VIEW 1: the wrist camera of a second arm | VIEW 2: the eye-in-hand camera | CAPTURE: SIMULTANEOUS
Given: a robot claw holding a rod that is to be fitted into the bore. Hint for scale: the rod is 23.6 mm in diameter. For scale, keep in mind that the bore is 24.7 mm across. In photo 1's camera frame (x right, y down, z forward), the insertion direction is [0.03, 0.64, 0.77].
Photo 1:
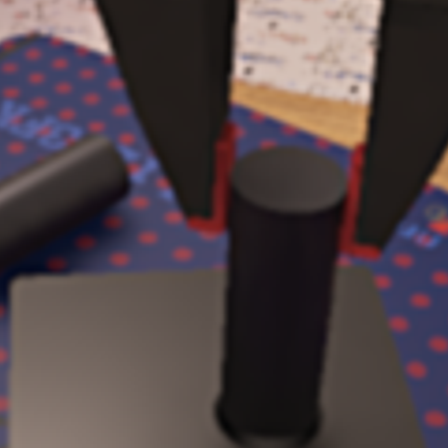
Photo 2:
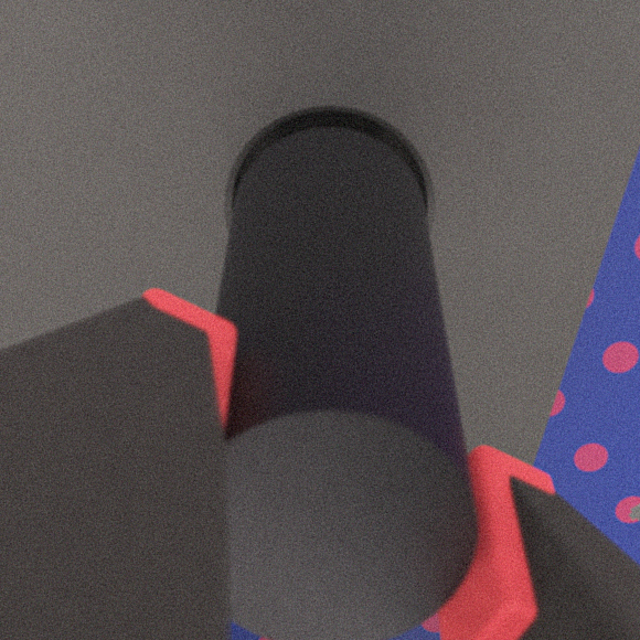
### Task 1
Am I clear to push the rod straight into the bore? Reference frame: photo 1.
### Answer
Yes. It's lined up and straight, so push it straight in.
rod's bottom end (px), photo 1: [269, 402]
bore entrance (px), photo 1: [268, 412]
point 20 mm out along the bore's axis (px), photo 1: [274, 350]
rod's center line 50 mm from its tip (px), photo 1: [284, 231]
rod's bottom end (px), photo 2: [329, 220]
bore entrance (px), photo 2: [329, 209]
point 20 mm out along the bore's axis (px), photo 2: [330, 279]
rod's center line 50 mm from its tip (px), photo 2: [329, 443]
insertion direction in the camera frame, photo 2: [-0.02, -0.54, 0.84]
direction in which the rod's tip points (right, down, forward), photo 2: [-0.02, -0.53, 0.85]
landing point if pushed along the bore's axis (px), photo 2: [329, 209]
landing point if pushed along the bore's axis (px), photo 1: [268, 412]

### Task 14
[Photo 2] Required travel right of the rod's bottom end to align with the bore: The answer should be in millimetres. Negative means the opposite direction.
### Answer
0.1
